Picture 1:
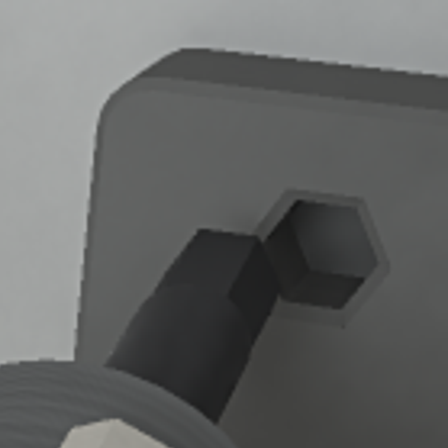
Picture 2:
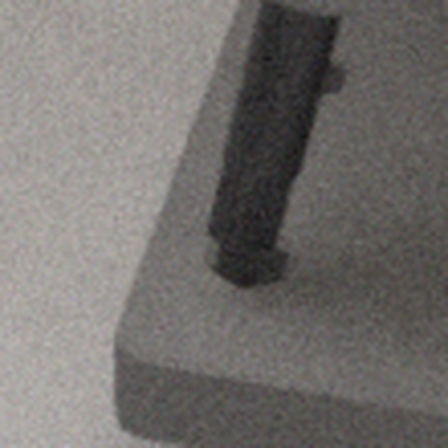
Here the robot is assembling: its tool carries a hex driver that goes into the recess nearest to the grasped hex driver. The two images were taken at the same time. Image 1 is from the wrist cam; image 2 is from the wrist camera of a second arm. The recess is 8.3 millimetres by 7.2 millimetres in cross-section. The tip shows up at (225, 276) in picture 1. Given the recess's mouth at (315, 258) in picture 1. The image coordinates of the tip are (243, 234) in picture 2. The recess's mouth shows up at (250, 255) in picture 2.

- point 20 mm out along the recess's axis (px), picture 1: (242, 339)
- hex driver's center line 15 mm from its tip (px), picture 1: (171, 375)
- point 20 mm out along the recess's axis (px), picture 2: (255, 104)
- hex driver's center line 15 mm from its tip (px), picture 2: (272, 119)
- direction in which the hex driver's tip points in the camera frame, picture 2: [-0.22, 0.77, 0.60]
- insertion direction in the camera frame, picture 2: [-0.06, 0.78, 0.63]
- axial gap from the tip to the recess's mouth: 7 mm
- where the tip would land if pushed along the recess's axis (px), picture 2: (241, 285)
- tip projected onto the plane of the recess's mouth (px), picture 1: (251, 250)

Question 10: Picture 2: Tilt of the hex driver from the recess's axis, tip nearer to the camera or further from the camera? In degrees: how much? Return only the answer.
0.7 degrees nearer

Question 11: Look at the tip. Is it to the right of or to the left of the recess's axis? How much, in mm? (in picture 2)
1 mm left

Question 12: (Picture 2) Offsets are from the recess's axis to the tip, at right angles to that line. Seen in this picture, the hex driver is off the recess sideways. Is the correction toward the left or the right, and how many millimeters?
Toward the right, 1 mm

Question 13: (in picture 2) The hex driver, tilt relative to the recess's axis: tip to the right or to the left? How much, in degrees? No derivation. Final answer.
9.3 degrees left

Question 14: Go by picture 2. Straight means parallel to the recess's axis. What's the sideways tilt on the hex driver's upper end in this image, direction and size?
Right, 9.3°

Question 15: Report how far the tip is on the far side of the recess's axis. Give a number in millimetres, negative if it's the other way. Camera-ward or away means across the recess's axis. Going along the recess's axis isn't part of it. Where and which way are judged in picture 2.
-4

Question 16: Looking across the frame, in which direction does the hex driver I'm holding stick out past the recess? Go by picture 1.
To the left.

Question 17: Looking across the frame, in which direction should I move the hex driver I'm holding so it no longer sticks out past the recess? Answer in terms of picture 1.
To the right.
